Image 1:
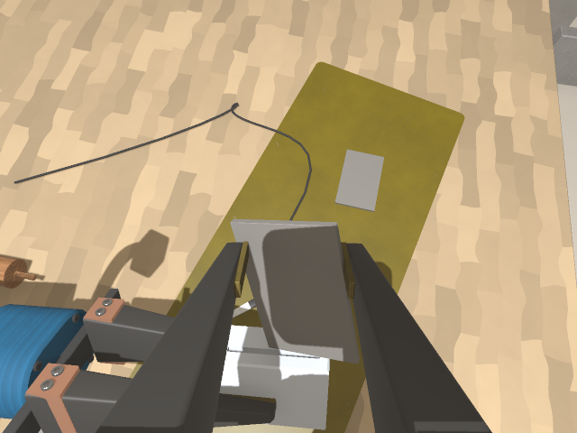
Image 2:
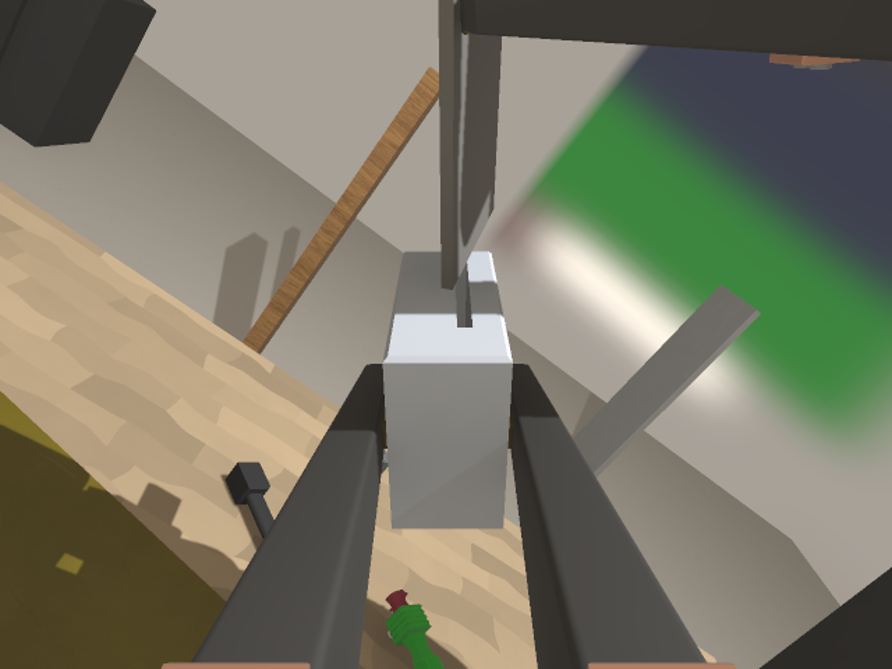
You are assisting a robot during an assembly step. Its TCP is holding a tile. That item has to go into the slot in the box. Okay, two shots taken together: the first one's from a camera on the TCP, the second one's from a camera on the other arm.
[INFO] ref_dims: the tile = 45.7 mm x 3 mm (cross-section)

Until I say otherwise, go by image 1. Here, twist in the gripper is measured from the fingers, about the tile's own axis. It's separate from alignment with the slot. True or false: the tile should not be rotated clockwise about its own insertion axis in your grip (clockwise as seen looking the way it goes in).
True
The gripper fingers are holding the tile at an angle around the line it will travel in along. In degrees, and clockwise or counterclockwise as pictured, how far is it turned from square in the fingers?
22 degrees, clockwise
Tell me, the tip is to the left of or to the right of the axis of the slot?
Right
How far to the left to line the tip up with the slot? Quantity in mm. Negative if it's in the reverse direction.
19.1
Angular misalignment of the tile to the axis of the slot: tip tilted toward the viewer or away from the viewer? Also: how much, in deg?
1° toward
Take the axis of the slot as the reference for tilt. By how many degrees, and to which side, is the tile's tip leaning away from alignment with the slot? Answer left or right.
11 degrees, right
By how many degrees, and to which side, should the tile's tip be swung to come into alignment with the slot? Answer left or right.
11 degrees, left
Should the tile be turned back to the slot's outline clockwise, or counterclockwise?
counterclockwise
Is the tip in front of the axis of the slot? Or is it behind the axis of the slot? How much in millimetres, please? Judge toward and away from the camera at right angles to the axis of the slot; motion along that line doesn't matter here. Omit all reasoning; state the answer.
4.4 mm in front
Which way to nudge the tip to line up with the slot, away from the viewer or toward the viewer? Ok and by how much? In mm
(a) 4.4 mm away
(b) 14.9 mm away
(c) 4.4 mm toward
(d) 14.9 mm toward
a
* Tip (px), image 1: [312, 353]
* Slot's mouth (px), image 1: [273, 352]
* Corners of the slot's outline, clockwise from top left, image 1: [228, 345], [320, 353], [319, 358], [226, 351]
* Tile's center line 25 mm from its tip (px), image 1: [303, 314]
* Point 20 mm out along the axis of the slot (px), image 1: [272, 322]
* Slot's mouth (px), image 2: [462, 286]
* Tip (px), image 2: [470, 245]
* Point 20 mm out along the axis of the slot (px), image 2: [463, 209]
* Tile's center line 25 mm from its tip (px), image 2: [472, 158]
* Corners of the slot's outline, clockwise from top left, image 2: [454, 255], [466, 255], [472, 327], [457, 327]
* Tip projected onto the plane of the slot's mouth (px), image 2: [469, 260]
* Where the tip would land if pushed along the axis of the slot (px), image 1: [312, 359]
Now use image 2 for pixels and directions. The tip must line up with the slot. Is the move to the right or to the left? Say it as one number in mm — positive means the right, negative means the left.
-1.8
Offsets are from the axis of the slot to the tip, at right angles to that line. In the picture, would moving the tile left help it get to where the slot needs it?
Yes
